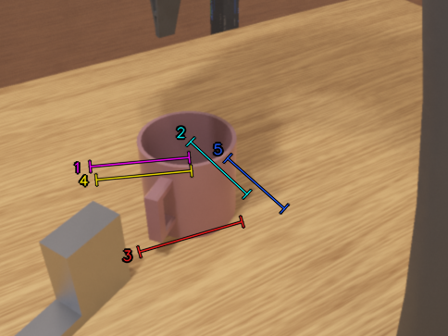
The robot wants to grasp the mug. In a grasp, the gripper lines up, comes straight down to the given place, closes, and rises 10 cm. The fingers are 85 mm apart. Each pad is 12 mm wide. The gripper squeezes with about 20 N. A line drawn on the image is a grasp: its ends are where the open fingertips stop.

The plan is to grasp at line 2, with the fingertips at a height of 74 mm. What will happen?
It's held firmly, and lifts cleanly.
